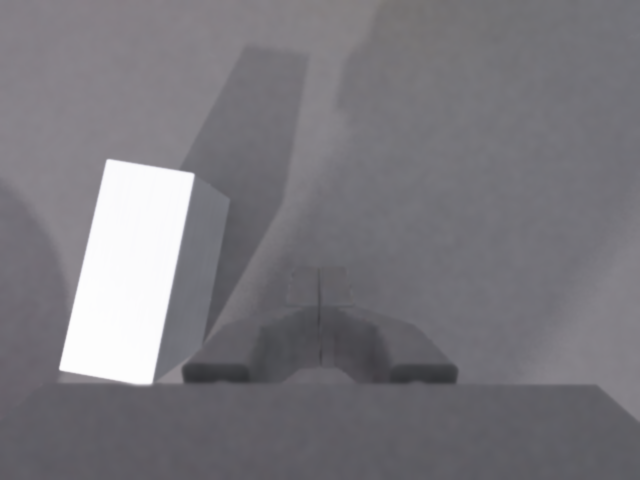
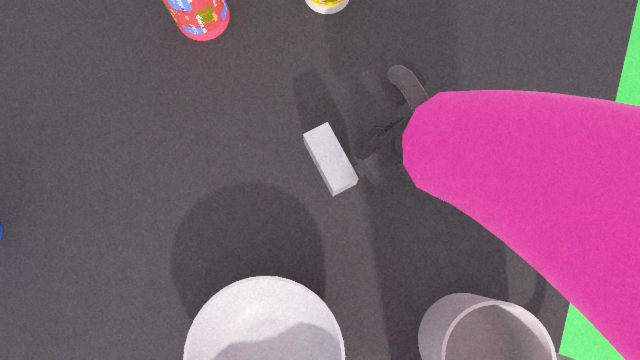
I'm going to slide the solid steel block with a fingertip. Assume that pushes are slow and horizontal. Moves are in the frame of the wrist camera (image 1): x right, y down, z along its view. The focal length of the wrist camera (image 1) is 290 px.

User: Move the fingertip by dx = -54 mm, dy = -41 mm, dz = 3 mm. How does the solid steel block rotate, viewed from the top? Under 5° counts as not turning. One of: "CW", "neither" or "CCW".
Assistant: CCW
